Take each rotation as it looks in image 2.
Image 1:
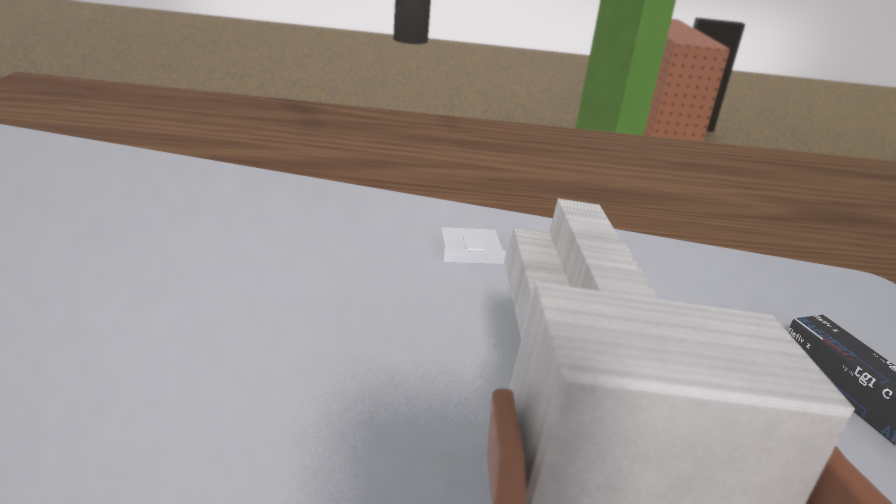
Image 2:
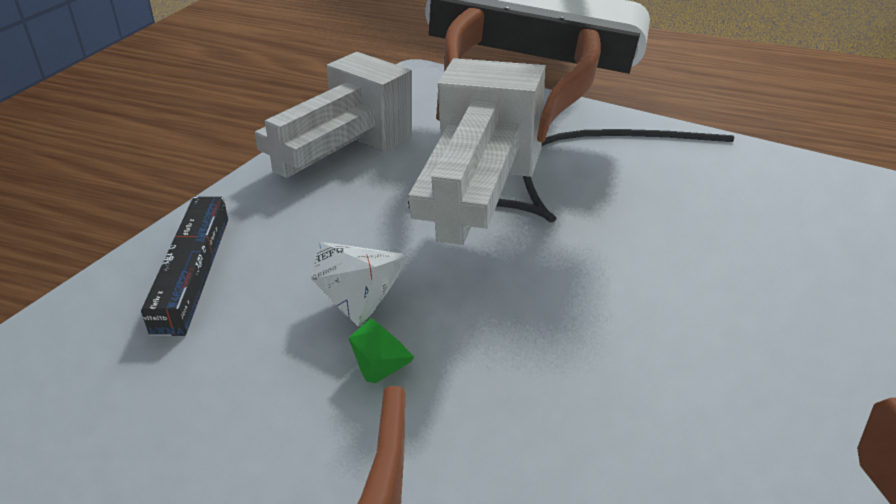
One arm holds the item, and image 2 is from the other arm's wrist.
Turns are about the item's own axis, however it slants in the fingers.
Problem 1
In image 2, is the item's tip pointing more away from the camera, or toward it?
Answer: Toward
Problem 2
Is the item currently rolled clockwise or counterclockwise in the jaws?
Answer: Counterclockwise
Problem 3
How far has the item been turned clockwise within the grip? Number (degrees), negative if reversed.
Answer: -7
